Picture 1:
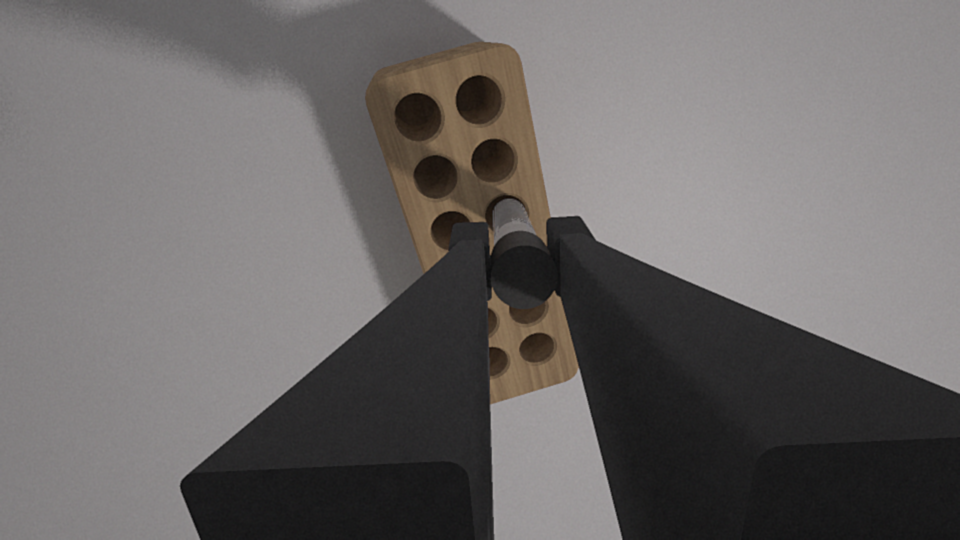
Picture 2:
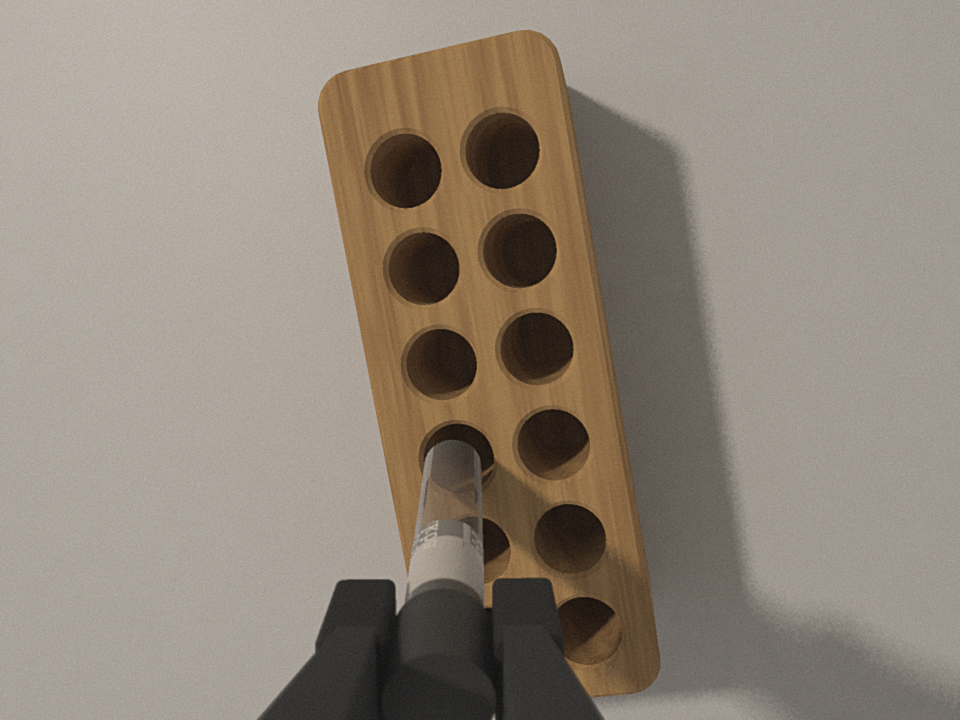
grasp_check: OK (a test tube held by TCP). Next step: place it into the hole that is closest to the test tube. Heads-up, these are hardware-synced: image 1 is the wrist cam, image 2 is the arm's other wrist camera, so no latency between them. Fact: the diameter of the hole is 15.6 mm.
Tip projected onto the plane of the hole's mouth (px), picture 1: [508, 213]
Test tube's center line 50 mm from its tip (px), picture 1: [517, 249]

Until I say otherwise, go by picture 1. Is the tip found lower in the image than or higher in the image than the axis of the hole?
Higher

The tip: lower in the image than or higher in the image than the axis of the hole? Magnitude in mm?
Higher, 1 mm
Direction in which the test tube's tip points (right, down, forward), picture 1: [0.01, -0.29, 0.96]
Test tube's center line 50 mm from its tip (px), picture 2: [445, 593]
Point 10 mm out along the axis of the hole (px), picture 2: [449, 471]
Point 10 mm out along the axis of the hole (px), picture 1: [512, 225]
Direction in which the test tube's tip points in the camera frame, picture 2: [-0.01, -0.28, 0.96]

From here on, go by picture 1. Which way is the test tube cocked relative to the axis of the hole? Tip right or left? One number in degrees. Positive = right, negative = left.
10

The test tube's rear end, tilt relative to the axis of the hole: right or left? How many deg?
Left, 10°
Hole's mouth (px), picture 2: [458, 459]

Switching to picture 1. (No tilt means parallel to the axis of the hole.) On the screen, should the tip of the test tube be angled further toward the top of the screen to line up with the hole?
Yes
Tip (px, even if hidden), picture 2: [452, 464]
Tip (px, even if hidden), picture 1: [509, 215]
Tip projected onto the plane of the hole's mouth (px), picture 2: [454, 462]

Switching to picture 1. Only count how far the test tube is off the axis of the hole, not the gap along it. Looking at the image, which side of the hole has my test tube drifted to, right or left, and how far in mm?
Right, 1 mm

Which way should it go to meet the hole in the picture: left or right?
Left
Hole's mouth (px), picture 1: [506, 216]

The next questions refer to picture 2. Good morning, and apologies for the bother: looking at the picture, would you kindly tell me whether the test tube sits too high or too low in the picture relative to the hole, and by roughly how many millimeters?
Too low, by 1 mm

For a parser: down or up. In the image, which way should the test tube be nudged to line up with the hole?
up

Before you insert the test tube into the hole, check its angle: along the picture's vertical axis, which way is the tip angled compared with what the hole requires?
Up
